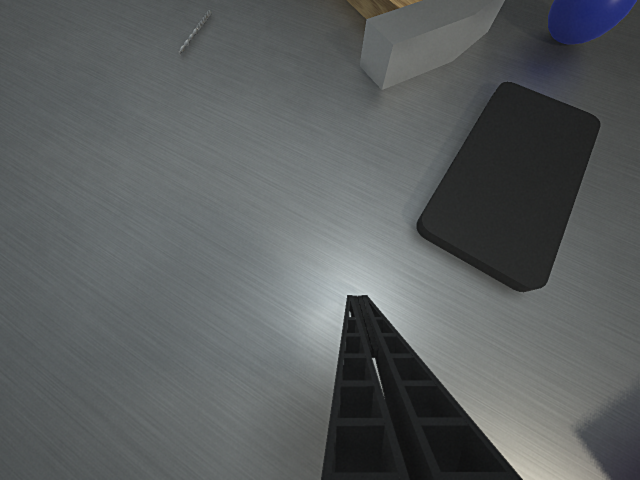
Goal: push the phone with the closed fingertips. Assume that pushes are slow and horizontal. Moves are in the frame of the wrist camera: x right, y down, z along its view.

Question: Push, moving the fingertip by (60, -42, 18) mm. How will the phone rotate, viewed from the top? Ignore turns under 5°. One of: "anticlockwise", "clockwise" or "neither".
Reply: neither
